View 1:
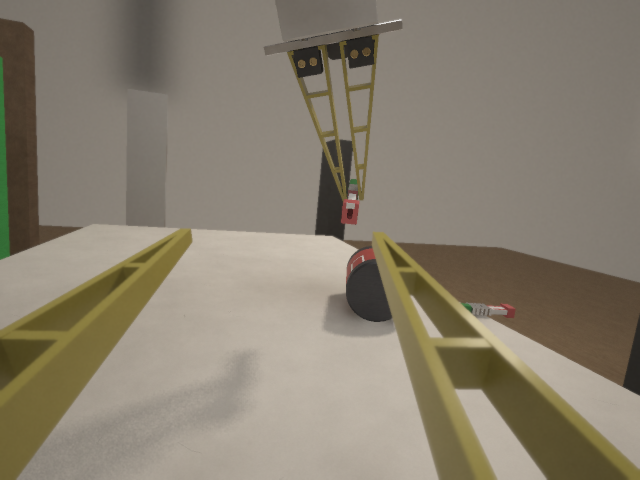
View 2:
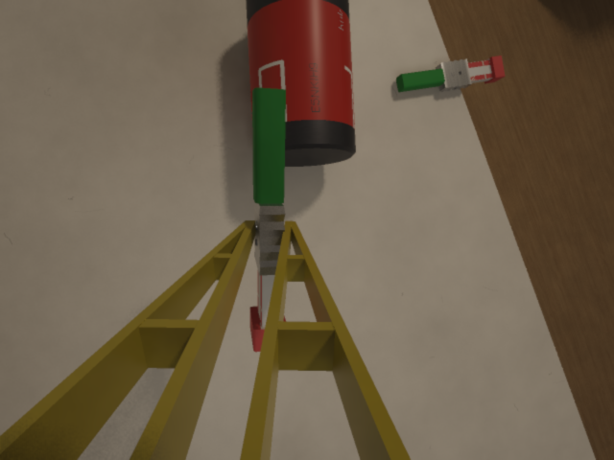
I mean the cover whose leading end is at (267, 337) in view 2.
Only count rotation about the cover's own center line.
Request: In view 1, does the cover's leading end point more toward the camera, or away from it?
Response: toward

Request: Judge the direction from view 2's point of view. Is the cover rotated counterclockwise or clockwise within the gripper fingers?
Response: counterclockwise

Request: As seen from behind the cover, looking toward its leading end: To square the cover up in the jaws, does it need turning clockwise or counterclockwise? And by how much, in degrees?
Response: 13.4° clockwise
